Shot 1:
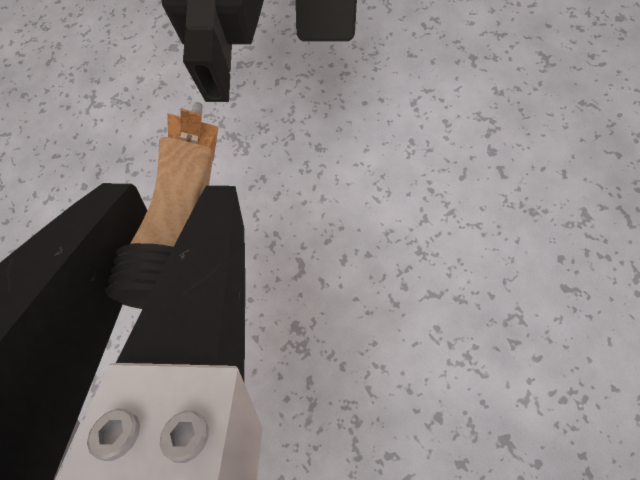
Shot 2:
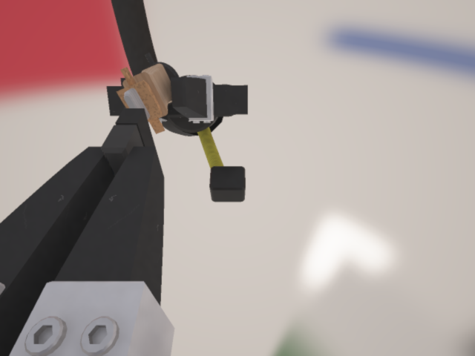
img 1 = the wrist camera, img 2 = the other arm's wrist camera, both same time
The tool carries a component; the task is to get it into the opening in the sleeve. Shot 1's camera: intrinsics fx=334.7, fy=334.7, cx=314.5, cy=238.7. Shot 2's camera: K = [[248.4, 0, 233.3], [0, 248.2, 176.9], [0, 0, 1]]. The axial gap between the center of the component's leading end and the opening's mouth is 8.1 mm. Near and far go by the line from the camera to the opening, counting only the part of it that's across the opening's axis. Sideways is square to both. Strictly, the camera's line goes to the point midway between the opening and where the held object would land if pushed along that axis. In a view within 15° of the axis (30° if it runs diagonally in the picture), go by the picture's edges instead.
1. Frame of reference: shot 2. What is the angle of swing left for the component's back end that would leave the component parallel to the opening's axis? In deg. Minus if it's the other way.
7

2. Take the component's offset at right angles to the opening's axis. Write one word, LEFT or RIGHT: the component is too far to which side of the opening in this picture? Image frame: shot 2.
LEFT

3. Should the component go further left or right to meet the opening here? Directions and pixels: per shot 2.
right

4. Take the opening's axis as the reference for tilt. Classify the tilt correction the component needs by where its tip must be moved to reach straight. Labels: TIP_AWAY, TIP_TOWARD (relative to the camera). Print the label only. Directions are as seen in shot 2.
TIP_AWAY

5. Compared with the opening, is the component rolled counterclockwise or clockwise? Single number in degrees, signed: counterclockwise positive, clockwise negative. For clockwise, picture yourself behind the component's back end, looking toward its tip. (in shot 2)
-20

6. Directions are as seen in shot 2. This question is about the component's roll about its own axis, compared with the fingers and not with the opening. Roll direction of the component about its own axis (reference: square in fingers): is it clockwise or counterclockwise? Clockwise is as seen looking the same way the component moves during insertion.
Clockwise

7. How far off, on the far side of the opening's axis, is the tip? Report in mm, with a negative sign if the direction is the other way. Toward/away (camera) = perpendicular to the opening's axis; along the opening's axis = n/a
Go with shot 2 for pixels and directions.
-1.0

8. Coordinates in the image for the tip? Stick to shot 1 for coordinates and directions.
x=197, y=116

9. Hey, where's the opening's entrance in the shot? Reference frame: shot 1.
x=208, y=83

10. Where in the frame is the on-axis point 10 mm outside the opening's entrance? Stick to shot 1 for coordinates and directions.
x=206, y=115

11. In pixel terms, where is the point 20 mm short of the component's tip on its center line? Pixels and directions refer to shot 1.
x=185, y=171

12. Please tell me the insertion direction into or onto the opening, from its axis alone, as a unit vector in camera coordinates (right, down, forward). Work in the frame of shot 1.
[0.00, -0.98, 0.18]

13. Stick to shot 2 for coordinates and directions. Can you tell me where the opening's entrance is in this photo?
x=140, y=129

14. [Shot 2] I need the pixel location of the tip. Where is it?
x=133, y=109

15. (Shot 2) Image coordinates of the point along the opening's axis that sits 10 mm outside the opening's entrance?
x=146, y=115

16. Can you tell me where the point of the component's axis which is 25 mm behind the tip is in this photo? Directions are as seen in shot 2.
x=149, y=94

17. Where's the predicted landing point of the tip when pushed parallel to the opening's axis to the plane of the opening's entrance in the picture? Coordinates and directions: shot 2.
x=127, y=120

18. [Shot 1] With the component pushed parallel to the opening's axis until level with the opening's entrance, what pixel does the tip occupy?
x=199, y=91
